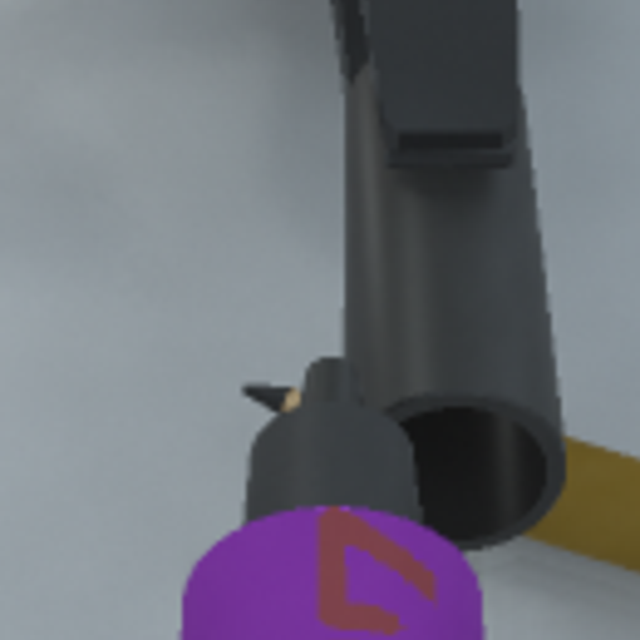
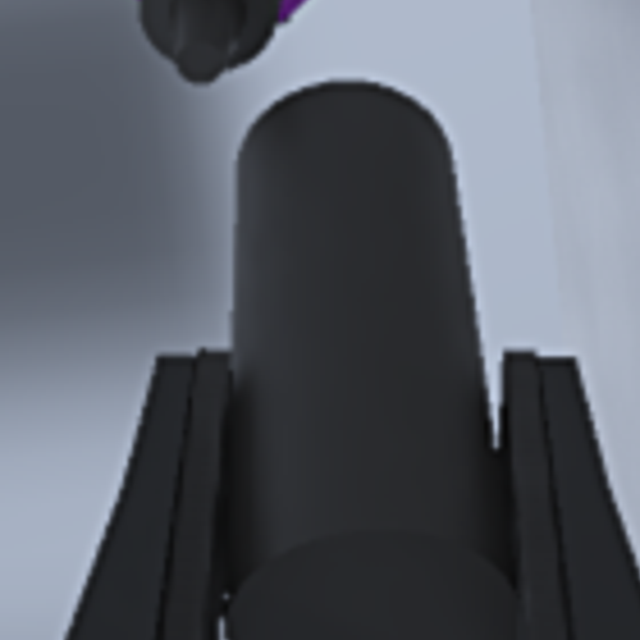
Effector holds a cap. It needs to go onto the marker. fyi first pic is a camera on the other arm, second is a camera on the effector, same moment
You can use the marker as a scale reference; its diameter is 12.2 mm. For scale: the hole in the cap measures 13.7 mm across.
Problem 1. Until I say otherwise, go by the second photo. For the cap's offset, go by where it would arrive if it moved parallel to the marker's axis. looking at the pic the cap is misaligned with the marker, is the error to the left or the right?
to the right
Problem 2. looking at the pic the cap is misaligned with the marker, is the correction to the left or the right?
to the left
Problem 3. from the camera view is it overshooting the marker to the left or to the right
to the right
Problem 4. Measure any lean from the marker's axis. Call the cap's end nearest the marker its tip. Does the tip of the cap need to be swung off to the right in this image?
Yes.
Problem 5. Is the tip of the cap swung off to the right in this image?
No.
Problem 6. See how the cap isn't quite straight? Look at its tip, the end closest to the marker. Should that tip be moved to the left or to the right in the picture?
Right
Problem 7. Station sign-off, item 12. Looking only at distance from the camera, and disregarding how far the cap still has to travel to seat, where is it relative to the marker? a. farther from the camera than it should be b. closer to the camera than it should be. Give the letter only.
a
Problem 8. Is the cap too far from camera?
Yes
